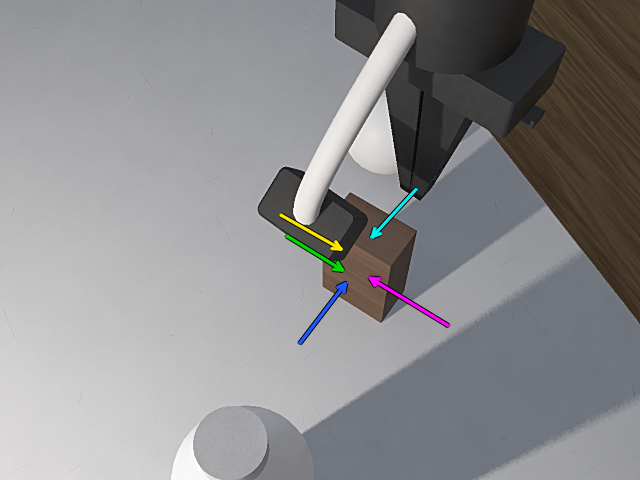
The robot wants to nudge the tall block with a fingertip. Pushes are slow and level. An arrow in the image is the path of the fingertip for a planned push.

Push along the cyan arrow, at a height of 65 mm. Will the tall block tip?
Yes.
